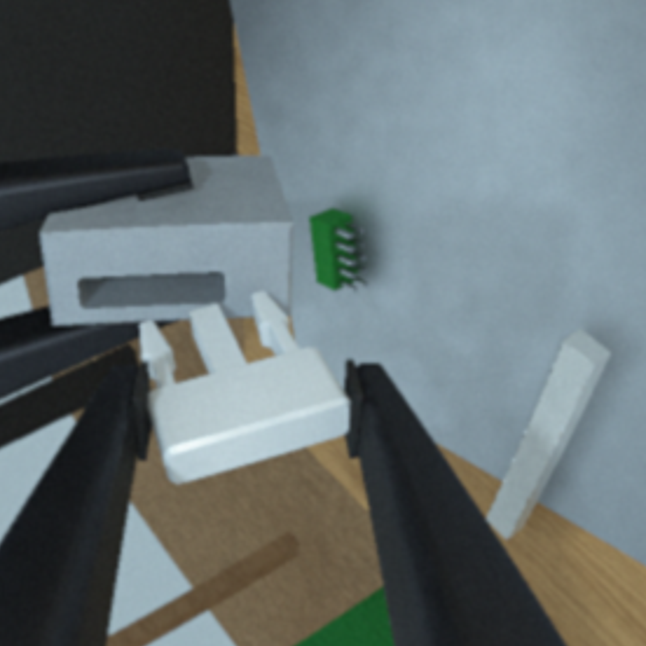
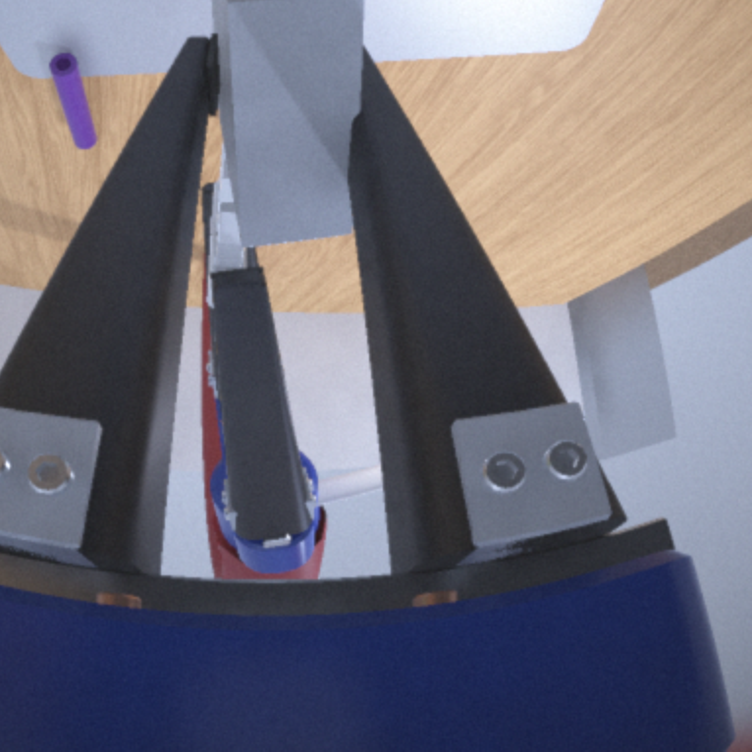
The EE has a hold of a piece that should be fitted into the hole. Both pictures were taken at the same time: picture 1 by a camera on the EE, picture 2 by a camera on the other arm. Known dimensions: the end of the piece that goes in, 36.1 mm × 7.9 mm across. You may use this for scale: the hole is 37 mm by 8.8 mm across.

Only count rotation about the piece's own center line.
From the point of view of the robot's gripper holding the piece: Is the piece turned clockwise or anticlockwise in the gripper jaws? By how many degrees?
6° anticlockwise
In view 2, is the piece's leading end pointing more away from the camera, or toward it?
toward
